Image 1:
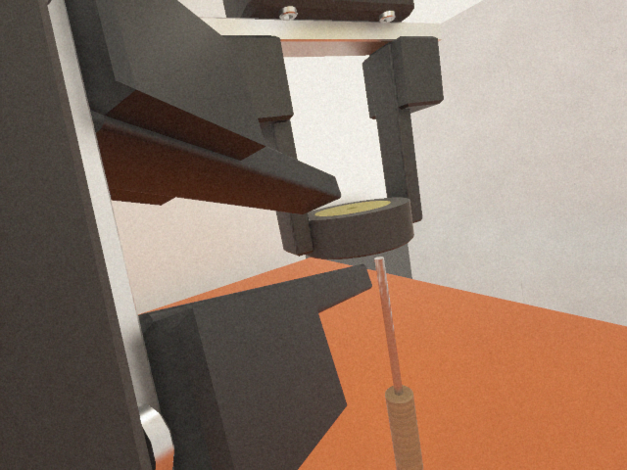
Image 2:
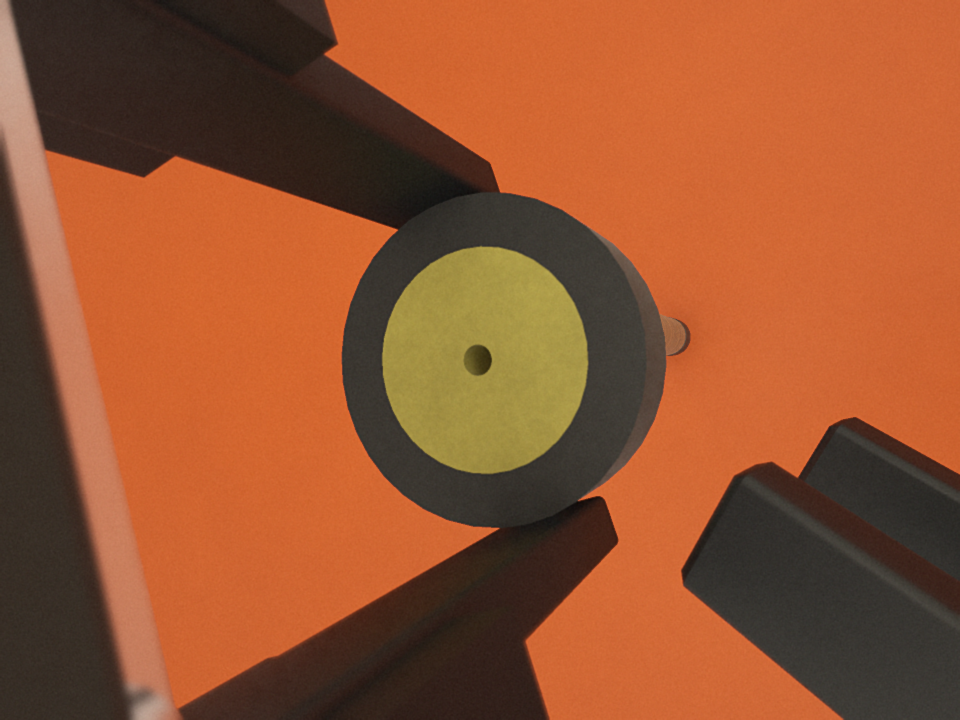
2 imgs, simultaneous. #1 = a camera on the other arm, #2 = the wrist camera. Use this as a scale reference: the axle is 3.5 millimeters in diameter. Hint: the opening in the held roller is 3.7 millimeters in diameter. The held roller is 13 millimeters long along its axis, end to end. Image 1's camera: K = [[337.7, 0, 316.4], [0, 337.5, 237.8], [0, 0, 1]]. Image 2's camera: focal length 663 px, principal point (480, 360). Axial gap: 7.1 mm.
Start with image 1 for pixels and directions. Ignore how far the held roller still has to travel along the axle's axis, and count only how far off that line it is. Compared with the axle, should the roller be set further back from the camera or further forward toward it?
Further back
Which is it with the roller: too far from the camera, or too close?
Too close to the camera, 2.1 mm.
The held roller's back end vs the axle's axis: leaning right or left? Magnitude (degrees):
0°
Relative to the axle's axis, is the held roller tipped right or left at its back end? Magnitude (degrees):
0°
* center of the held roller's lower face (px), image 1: (357, 243)
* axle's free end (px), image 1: (379, 258)
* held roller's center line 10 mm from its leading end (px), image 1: (353, 216)
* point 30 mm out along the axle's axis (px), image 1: (367, 176)
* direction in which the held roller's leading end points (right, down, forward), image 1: [0.17, 0.97, 0.19]
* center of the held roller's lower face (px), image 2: (518, 360)
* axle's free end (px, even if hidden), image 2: (533, 311)
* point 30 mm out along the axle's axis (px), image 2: (433, 292)
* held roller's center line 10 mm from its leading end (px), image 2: (488, 360)
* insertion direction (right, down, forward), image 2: [0.43, 0.00, 0.90]
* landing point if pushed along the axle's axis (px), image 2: (536, 360)
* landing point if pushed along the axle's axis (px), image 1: (360, 262)
